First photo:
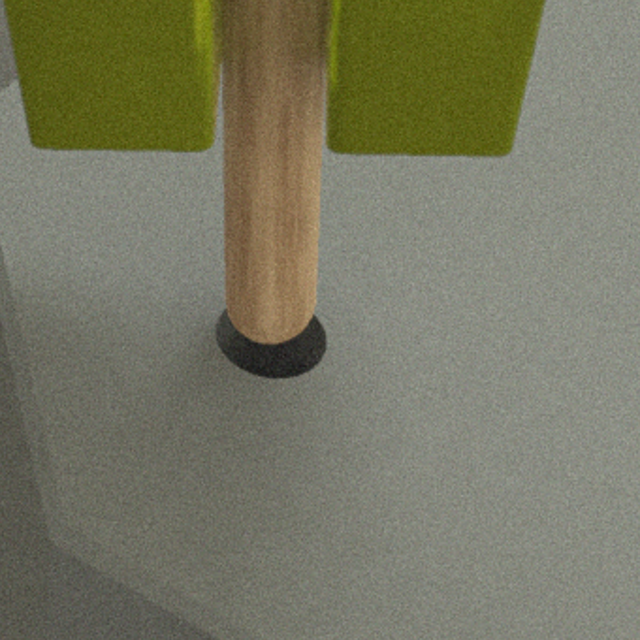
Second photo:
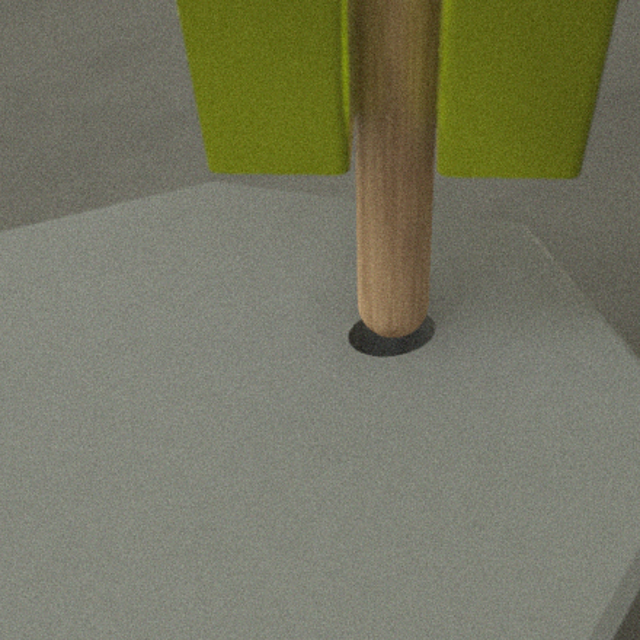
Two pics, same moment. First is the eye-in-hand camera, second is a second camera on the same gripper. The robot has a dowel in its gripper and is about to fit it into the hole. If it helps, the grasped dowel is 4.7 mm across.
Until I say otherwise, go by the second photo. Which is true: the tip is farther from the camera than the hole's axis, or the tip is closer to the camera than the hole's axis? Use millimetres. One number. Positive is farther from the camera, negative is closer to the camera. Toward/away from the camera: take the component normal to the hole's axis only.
0.0

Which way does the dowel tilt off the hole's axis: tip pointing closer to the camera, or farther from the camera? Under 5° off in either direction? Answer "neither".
farther
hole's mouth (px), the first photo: (271, 336)
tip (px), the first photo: (270, 332)
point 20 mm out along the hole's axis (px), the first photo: (340, 16)
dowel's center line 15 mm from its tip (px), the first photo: (273, 77)
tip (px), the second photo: (392, 328)
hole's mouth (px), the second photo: (391, 332)
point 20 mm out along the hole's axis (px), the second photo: (348, 38)
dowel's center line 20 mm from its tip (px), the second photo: (396, 50)
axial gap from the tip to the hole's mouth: 0.2 mm
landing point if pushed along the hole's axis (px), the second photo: (393, 331)
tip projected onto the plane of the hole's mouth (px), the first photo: (269, 335)
